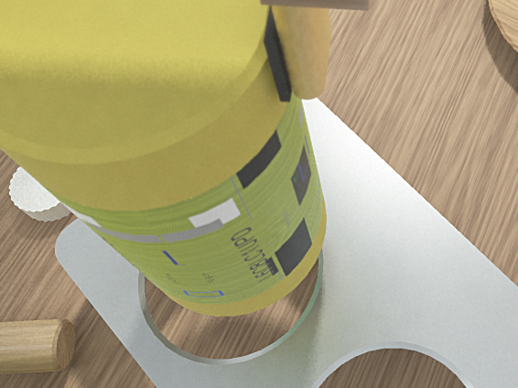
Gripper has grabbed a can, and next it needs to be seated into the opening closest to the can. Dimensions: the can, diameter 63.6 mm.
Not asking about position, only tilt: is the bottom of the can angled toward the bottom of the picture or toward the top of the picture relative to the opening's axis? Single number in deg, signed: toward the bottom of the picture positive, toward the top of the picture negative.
0
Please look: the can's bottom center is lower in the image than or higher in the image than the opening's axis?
Higher
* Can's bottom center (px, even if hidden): (237, 226)
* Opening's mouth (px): (232, 268)
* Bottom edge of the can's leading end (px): (225, 311)
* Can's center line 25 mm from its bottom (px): (222, 200)
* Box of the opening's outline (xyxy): [143, 188, 317, 357]
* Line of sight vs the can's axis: 22°
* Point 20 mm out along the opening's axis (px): (221, 252)
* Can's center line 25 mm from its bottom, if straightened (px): (222, 200)
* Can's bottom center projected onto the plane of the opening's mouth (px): (249, 246)
